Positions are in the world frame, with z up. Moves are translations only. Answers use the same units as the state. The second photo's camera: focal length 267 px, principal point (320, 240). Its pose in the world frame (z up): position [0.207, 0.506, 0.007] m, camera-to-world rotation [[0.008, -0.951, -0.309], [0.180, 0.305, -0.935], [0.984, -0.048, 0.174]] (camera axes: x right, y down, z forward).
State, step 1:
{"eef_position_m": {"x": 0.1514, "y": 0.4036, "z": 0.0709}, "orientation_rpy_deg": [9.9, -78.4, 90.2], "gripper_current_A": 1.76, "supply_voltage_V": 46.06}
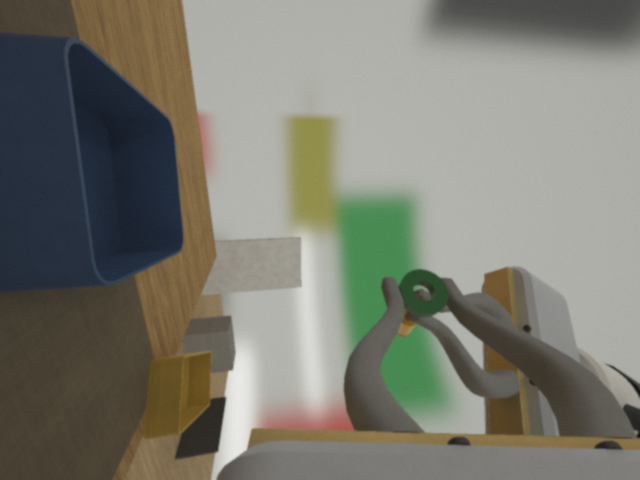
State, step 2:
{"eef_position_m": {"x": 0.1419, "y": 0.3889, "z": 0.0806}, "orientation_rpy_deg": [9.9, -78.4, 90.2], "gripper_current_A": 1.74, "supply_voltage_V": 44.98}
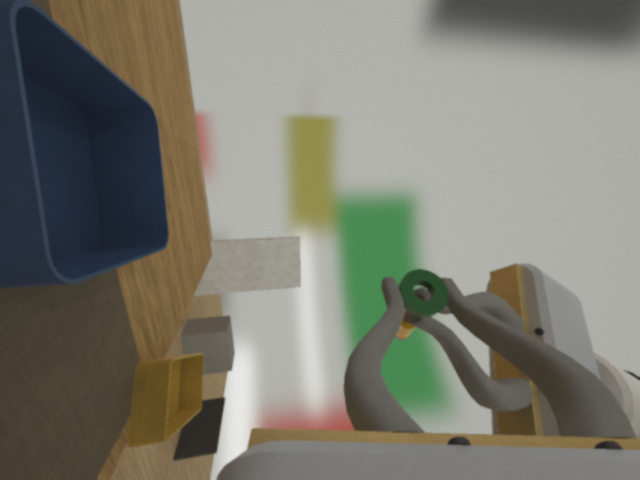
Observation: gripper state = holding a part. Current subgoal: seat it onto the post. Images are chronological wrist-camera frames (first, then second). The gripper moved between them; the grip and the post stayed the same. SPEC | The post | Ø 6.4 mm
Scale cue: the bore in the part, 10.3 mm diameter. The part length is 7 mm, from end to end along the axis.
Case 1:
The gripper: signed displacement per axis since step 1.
{"x": -0.0095, "y": -0.0147, "z": 0.0097}
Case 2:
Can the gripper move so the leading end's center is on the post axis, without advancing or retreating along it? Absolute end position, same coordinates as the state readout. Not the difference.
{"x": 0.1409, "y": 0.3897, "z": 0.0800}
